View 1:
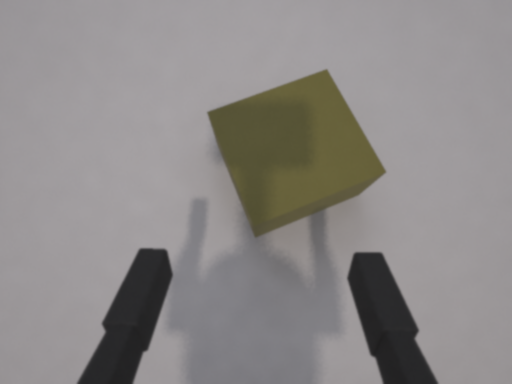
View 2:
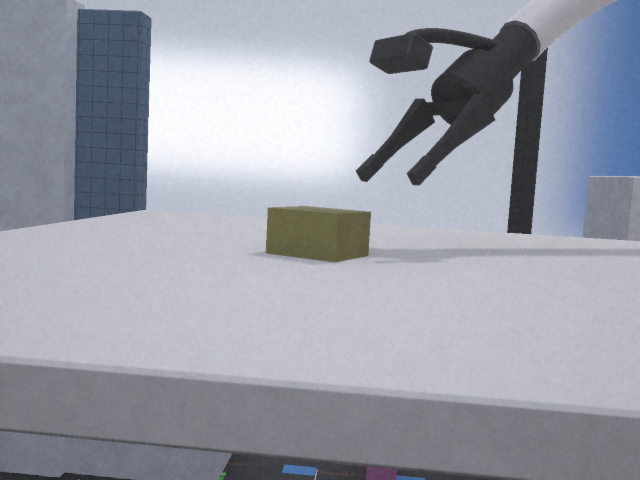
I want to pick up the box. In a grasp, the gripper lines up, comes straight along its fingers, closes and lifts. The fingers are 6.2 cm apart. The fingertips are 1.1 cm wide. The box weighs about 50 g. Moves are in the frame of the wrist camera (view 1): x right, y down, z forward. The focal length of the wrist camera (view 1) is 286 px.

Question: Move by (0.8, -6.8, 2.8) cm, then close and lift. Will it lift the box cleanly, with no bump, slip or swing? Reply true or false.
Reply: false

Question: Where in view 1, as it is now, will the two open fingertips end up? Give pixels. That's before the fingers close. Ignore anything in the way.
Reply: (207, 95) and (347, 96)

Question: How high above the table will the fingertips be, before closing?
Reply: 6.7 cm
